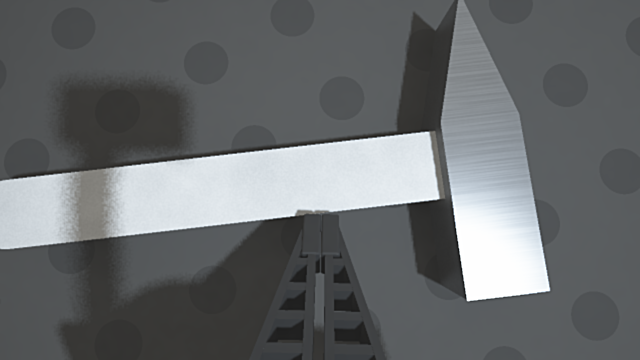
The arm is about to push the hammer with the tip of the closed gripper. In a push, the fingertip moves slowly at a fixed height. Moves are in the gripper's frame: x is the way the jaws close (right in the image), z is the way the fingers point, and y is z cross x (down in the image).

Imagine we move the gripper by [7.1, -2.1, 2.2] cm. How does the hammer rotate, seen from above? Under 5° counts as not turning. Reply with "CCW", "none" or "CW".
none

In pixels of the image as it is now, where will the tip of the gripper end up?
[496, 152]

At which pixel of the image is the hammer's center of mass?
[448, 174]
